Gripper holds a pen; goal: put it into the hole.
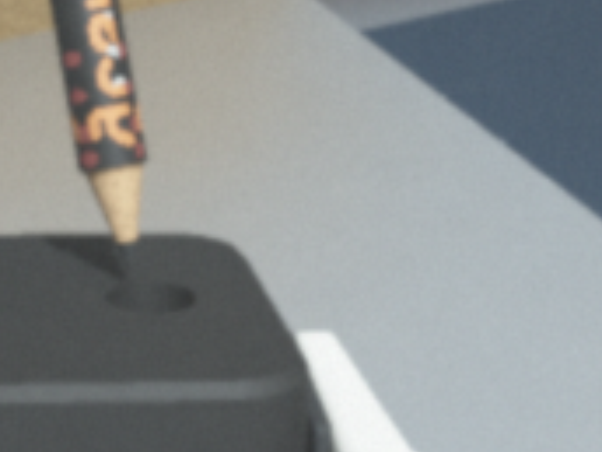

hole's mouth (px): (151, 297)
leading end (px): (131, 264)
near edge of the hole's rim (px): (151, 313)
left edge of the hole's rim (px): (105, 295)
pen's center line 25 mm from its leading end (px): (90, 35)
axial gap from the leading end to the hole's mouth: 2.6 mm
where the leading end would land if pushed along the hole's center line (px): (130, 288)

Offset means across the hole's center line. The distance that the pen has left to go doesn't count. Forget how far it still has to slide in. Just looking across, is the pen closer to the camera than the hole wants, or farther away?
farther away

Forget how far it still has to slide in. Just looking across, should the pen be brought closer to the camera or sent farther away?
closer

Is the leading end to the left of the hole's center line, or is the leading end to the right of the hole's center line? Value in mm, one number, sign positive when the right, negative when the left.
-2.2

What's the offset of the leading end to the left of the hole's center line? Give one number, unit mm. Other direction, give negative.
2.2

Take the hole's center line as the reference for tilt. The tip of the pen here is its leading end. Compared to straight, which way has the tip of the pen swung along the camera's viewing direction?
Toward the camera

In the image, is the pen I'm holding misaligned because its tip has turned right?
Yes

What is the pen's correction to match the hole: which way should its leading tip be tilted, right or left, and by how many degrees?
Left, 12 degrees
